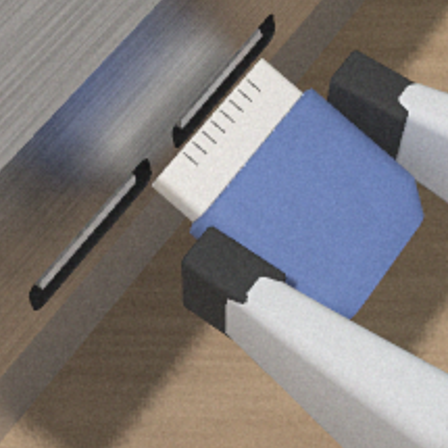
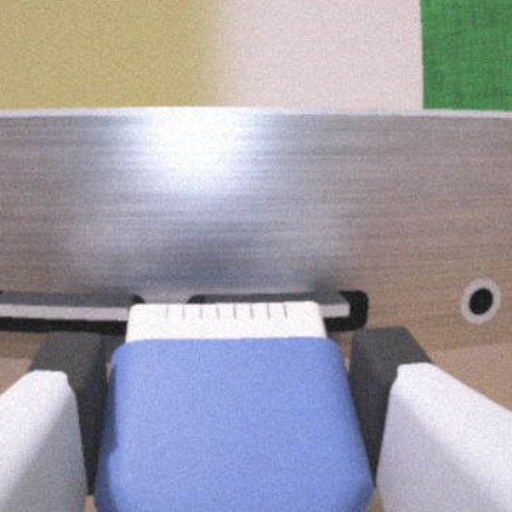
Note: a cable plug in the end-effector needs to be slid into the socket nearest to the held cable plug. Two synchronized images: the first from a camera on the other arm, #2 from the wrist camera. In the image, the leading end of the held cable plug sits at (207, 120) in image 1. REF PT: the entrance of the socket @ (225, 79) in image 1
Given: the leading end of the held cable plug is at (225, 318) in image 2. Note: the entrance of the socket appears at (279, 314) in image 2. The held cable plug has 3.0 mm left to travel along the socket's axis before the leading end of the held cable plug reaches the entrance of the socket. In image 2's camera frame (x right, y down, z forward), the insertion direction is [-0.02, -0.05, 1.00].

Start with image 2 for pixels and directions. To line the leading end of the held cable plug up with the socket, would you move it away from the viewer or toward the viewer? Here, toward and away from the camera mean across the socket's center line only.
away

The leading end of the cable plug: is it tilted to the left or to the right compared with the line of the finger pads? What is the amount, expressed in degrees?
0°

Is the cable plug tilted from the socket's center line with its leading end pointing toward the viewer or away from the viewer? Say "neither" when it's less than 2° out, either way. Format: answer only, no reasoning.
toward

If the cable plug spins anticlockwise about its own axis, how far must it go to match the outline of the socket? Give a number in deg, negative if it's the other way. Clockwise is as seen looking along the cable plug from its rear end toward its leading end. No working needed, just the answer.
0

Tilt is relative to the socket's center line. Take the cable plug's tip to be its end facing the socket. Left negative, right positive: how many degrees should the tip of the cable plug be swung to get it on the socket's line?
-8°

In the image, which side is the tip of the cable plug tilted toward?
Right

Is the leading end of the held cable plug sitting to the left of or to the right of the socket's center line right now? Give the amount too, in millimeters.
left, 9.5 mm

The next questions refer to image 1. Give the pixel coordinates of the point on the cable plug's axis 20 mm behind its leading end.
(287, 189)

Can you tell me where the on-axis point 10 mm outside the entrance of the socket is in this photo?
(268, 101)

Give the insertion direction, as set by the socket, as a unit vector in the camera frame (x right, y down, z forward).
[-0.80, -0.42, 0.43]

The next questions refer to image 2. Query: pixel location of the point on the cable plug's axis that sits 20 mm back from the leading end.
(230, 409)

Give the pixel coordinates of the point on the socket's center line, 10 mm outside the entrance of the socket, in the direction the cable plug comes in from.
(287, 332)

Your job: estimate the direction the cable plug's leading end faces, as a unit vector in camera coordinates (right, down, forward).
[-0.02, -0.50, 0.87]

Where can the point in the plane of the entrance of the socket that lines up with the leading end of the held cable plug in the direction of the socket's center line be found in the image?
(224, 313)

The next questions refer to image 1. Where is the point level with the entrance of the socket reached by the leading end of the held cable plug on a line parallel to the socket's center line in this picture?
(194, 113)
